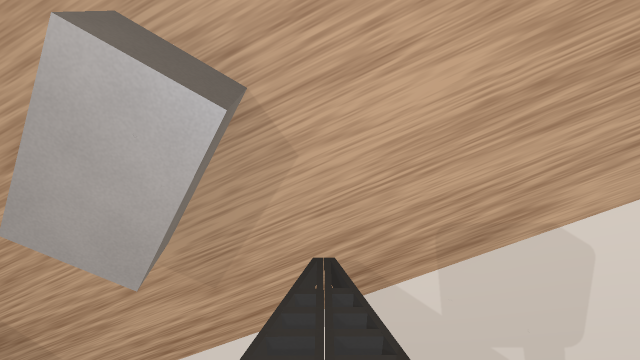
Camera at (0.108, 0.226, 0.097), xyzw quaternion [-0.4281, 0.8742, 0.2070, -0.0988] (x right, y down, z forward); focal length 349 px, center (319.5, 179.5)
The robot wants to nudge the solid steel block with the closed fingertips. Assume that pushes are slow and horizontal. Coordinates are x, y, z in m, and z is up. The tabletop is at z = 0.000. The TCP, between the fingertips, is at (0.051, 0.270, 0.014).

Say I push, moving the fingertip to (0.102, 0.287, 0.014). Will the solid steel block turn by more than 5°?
No
